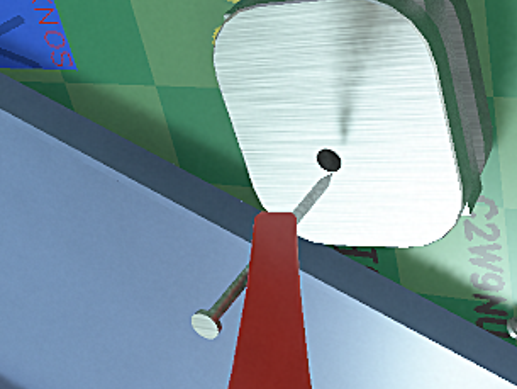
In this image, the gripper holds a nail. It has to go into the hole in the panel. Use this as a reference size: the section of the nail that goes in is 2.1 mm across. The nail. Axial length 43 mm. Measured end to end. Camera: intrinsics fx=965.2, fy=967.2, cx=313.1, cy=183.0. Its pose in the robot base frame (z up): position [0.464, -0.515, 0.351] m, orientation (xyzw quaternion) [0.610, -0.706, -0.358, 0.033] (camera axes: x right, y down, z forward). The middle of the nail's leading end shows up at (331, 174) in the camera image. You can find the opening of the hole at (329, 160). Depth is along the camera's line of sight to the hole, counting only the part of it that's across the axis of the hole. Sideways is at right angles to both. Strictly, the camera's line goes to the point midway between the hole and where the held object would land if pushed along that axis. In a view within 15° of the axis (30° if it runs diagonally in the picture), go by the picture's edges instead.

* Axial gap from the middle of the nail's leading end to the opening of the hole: 3.8 mm

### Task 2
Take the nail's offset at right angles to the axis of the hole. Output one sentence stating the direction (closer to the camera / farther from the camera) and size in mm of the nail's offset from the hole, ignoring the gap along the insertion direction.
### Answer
The nail is 1.0 mm closer to the camera.

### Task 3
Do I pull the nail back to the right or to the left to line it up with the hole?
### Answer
left

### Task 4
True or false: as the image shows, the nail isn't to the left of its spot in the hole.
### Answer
True

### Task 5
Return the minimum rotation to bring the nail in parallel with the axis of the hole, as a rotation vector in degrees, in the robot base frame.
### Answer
[2, -2, 0]
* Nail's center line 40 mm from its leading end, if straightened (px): (228, 323)

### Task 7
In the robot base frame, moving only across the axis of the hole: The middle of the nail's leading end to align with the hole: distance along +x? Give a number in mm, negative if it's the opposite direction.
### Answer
0.5

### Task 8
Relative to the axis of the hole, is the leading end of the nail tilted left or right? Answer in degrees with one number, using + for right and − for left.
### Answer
3
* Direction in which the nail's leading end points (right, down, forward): [0.44, -0.51, 0.74]
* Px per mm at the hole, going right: 5.6

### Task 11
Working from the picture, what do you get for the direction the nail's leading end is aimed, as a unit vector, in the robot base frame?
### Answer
[-0.04, -0.04, -1.00]
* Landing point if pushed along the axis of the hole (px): (339, 162)

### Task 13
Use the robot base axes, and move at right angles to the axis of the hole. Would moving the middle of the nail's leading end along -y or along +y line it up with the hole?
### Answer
+y
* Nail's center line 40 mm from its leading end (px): (214, 313)
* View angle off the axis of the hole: 41°
